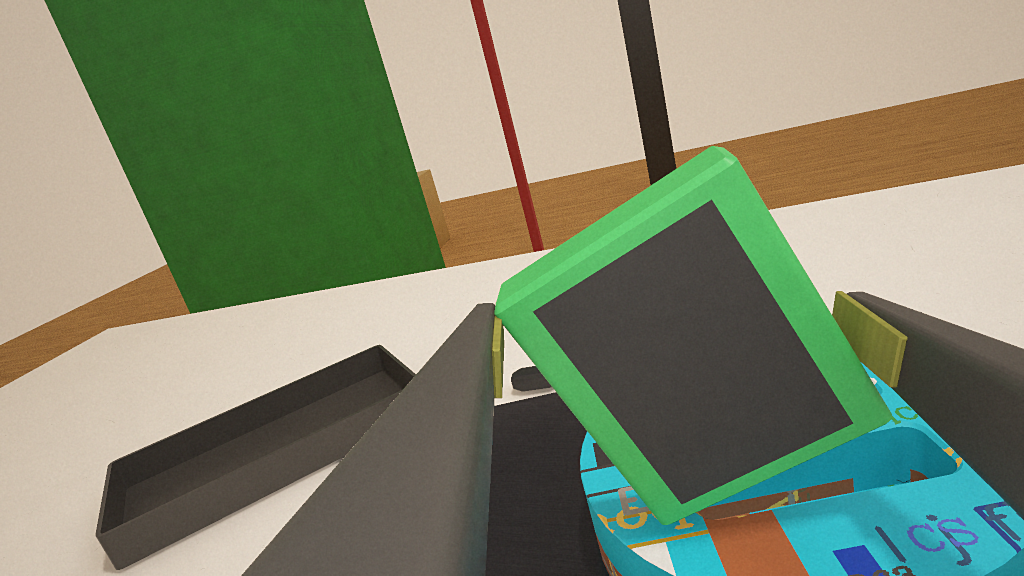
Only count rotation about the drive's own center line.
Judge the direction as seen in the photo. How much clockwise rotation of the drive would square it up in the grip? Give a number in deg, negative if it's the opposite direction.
-6
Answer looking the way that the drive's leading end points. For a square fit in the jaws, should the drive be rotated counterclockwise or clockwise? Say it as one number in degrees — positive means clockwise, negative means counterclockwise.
-6
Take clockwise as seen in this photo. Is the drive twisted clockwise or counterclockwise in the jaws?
Clockwise
